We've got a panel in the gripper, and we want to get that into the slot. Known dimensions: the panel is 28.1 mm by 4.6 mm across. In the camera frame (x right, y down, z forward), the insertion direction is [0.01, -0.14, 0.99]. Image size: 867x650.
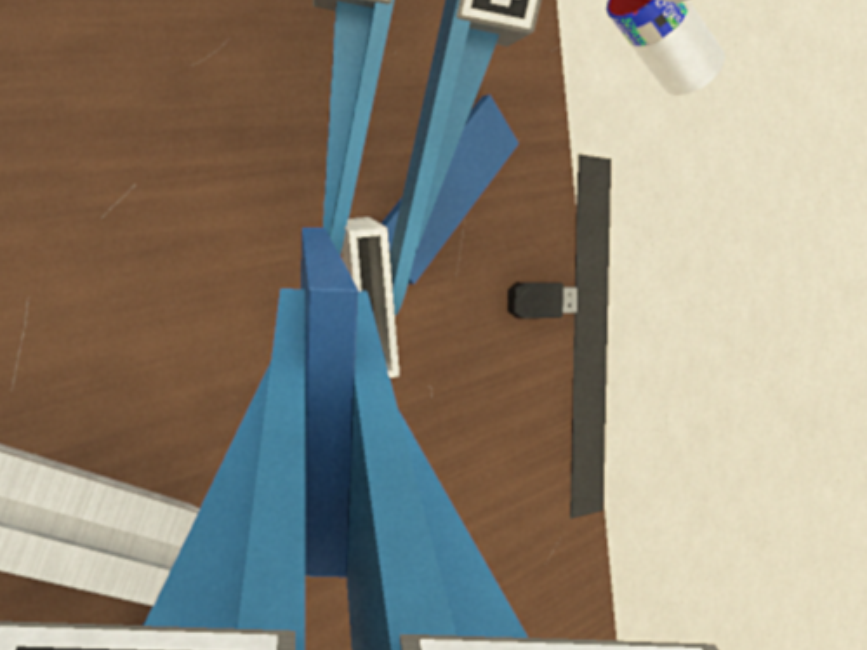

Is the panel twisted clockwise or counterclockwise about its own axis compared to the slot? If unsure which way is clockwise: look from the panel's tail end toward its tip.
clockwise
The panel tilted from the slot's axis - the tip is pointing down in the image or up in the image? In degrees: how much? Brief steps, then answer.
Tip at [311, 297]
50 mm back along its center line: [317, 347]
If it were straight, that would be at [316, 346]
The difference has a component of 0.7 px down in the image
At about 6.88 px/mm, that's 0.7 / 6.88 = 0.1 mm
Its tail end leans asin(0.1 / 50) = 0° that way
=> 0 degrees
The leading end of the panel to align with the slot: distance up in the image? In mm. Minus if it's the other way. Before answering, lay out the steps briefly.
Tip at [311, 297], slot at [374, 304]
Gap along the axis ≈ 4.6 mm
Pushed straight in, it lands at [310, 294]
Its miss has a component of 10.5 px up in the image
Scale that way ≈ 4.79 px/mm
Offset = 10.5 / 4.79 = 2.2 mm
=> -2.2
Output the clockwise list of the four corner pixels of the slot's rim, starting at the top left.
[356, 237], [380, 234], [392, 370], [368, 373]
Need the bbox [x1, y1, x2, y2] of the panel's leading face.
[297, 227, 324, 365]
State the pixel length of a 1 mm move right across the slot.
4.8
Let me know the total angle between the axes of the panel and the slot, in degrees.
0 degrees
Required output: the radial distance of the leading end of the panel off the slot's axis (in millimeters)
13.4 mm
